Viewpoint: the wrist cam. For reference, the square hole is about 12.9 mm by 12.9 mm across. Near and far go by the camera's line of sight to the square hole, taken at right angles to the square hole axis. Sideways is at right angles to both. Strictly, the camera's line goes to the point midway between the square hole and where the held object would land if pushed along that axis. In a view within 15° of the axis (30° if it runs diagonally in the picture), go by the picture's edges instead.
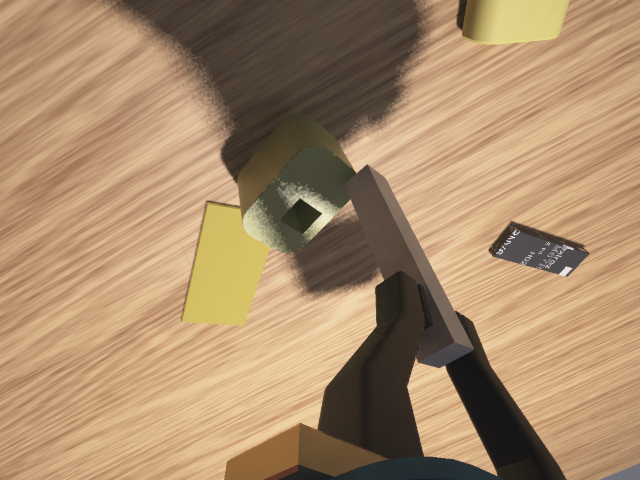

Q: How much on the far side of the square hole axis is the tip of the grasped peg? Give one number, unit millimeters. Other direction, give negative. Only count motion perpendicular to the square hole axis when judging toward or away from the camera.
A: -4.0
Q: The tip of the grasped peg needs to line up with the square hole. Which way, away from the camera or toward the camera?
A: Away
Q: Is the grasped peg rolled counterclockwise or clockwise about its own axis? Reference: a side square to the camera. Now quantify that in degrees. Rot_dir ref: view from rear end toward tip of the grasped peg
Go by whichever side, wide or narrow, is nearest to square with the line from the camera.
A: 21 deg counterclockwise
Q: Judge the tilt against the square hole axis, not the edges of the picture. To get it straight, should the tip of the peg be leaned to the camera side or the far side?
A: Lean it 11° to the far side.
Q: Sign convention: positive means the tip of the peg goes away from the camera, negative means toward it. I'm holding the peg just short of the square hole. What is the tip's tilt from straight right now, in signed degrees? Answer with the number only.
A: -11
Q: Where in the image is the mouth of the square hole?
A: (301,216)
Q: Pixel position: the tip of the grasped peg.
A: (365,181)
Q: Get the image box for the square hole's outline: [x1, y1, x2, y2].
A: [279, 198, 322, 234]
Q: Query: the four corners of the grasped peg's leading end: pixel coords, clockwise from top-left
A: (344,184), (367,163), (385,177), (363,196)
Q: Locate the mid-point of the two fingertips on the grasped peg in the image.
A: (426,306)
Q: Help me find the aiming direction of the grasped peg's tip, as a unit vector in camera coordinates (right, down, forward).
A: [-0.23, -0.74, 0.63]
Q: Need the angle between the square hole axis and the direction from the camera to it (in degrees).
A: 35
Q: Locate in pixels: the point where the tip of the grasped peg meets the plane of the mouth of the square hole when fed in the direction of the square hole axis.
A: (363,178)
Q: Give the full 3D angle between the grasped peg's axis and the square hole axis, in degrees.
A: 12
